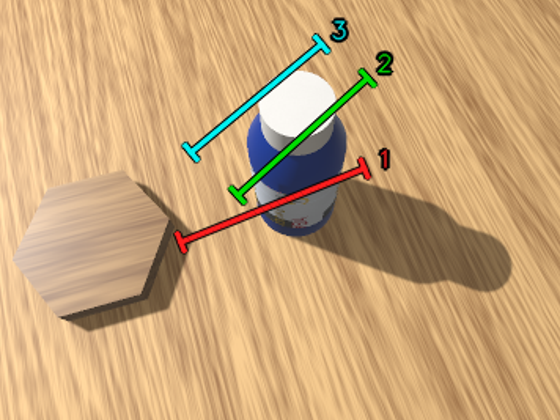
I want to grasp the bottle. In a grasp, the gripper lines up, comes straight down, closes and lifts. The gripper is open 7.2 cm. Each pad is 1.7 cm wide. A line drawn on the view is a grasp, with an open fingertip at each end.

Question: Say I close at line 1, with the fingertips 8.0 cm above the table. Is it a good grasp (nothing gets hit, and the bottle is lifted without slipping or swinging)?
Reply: No.
